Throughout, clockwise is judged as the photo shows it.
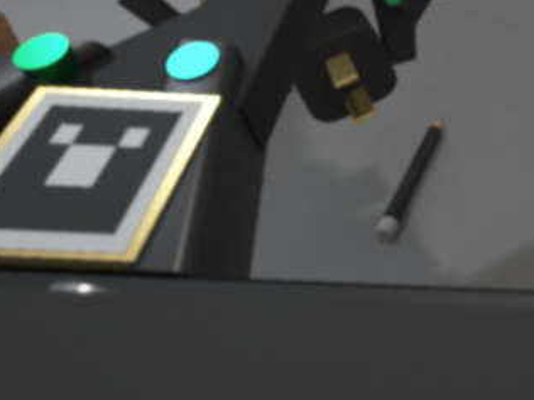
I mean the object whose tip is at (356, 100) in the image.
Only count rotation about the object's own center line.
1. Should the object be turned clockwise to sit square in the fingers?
Yes
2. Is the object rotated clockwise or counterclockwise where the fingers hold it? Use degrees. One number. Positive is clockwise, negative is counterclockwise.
-12.6
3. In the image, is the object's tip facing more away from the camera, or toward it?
Toward
